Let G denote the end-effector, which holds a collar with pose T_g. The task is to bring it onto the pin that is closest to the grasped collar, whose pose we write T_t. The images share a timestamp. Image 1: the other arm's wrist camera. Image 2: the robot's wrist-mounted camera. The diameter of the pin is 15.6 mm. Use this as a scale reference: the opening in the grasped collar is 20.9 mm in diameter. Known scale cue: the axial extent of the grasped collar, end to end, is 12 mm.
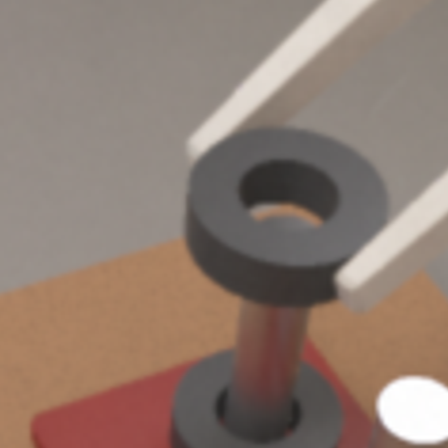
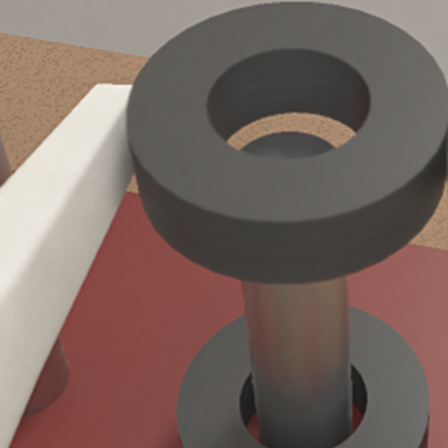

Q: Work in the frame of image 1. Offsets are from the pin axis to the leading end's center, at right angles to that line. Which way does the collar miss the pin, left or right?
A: left

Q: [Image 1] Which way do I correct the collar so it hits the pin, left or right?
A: right

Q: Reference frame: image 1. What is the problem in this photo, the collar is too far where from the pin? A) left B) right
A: A
